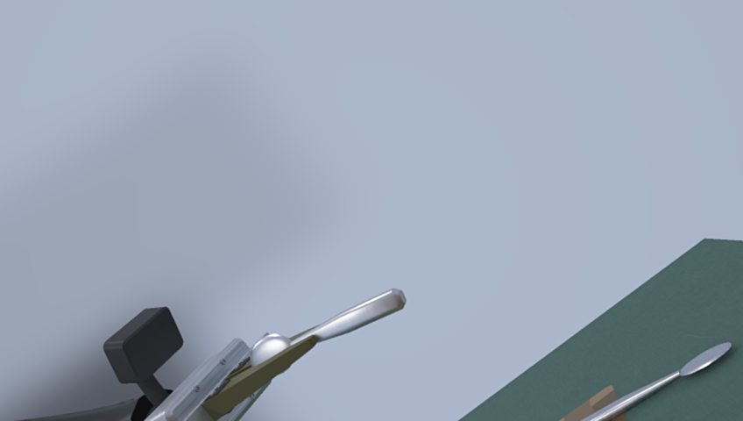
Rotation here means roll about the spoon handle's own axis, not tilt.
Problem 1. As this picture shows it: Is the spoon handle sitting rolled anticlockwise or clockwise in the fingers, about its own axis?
Clockwise
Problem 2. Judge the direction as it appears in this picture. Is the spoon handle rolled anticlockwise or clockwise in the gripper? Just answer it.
Clockwise
